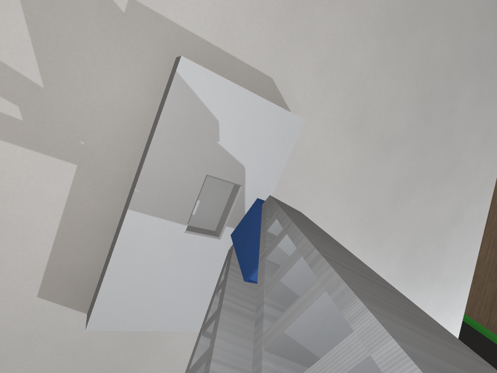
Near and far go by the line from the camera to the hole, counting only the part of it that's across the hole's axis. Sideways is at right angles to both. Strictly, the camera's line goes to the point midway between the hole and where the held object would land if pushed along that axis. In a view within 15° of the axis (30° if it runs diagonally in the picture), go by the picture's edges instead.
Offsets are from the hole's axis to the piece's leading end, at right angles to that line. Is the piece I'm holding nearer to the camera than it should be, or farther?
It's farther than it should be.
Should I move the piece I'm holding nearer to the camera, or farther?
I should move it nearer.
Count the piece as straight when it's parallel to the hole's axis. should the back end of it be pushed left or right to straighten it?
right
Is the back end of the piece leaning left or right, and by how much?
Left, 16°
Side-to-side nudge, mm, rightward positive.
-9 mm
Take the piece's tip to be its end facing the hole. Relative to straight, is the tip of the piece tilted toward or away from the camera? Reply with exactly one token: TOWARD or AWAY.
TOWARD
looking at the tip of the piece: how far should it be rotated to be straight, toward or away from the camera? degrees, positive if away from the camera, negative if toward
+9°
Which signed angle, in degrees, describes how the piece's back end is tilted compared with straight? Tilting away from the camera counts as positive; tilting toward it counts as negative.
+9°
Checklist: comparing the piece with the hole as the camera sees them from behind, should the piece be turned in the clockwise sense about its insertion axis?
No
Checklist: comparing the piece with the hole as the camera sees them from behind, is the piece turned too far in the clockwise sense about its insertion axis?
Yes
